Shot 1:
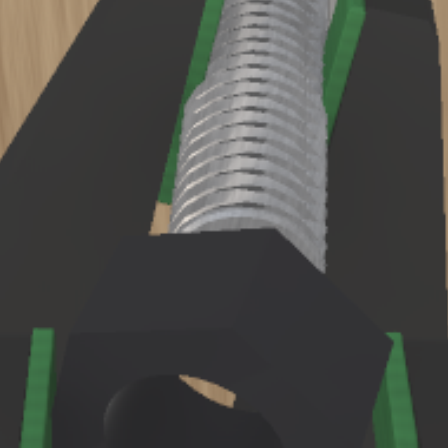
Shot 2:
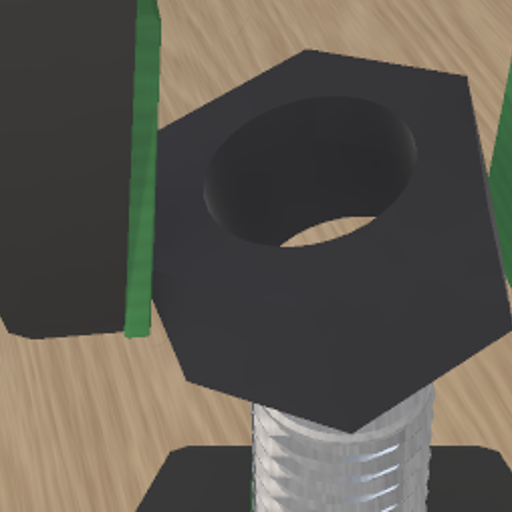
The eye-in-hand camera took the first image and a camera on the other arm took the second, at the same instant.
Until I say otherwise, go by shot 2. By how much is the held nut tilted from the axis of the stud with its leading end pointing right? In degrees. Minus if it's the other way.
13
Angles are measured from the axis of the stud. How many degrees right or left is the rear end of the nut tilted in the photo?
13° left.
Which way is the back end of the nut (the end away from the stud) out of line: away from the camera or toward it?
Toward it
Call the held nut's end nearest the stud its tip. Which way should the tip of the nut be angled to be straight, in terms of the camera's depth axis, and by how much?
Toward the camera, 3°
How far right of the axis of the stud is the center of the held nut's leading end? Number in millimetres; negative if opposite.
0.1
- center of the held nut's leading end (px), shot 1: (240, 342)
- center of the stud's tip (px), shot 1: (243, 276)
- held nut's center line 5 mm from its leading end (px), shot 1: (214, 404)
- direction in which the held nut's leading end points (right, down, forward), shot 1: [0.31, -0.45, 0.84]
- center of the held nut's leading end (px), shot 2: (345, 289)
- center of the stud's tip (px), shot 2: (342, 367)
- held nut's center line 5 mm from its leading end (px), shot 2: (324, 219)
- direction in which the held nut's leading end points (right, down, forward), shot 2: [0.23, 0.78, 0.58]
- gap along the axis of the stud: 5.6 mm
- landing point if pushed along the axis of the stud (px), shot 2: (343, 366)
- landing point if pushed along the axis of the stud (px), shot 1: (244, 276)
